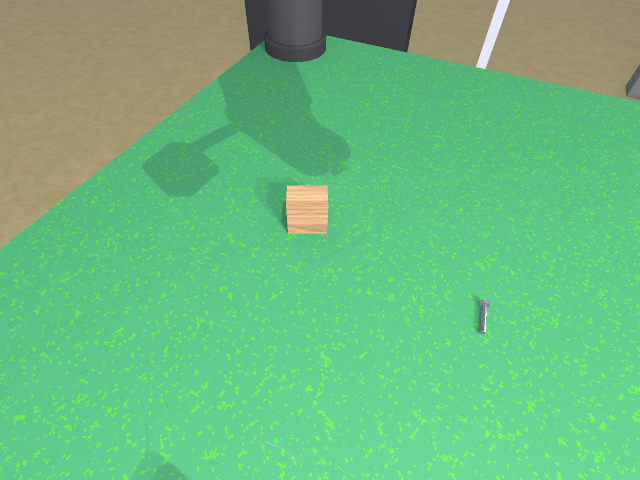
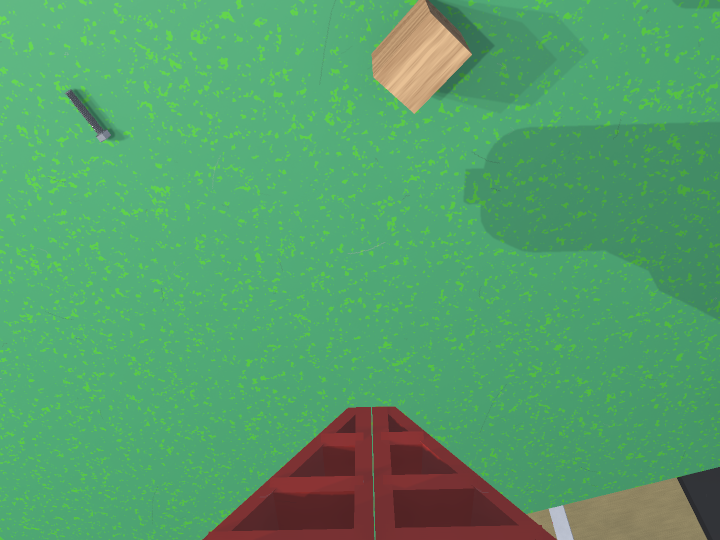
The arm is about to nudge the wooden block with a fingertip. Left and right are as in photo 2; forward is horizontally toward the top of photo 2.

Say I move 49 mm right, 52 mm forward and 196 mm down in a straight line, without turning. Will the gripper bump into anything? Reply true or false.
false
